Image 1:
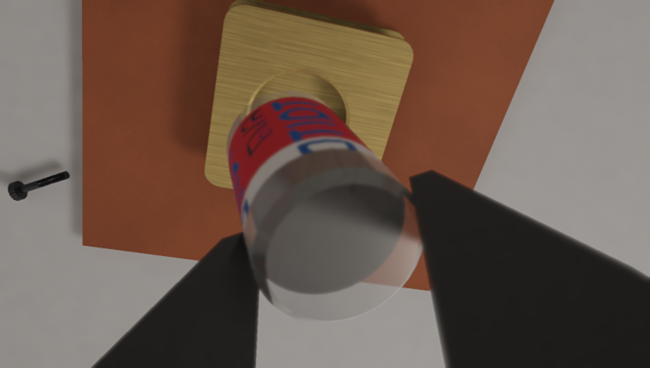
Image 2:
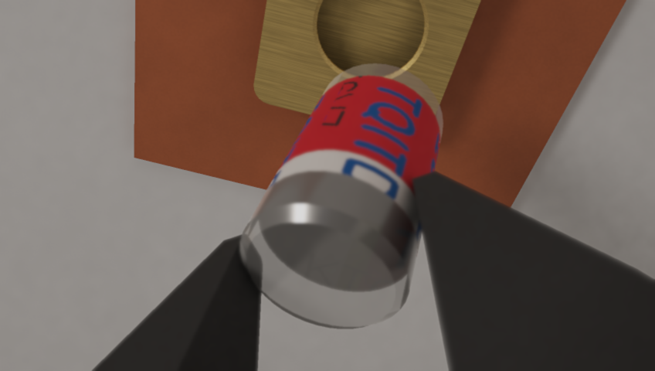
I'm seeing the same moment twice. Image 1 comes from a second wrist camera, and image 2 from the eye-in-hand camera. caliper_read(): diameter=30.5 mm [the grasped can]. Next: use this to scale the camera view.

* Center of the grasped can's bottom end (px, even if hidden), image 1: [285, 146]
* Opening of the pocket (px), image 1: [298, 119]
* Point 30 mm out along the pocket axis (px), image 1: [301, 161]
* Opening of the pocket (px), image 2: [370, 28]
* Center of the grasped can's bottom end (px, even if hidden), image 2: [381, 117]
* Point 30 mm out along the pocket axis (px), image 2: [366, 66]
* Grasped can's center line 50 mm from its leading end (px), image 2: [324, 265]
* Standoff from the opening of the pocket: 39.3 mm
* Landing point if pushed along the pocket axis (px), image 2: [382, 58]
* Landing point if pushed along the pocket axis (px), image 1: [284, 93]
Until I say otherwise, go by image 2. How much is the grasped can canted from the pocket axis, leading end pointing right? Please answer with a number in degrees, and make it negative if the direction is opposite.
11
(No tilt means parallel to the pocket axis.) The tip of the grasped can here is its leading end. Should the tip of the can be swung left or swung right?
It should be swung left.
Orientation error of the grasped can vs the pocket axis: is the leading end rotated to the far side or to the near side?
Near side
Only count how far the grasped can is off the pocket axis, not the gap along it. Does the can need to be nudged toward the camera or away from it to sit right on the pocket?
Toward it
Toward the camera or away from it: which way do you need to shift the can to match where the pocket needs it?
Toward
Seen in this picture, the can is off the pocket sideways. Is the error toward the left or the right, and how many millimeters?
Toward the right, 4.3 mm
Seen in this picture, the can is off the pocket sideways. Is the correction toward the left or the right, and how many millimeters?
Toward the left, 4.3 mm
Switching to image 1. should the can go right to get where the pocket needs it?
yes
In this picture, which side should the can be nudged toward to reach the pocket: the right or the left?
It should be nudged toward the right.
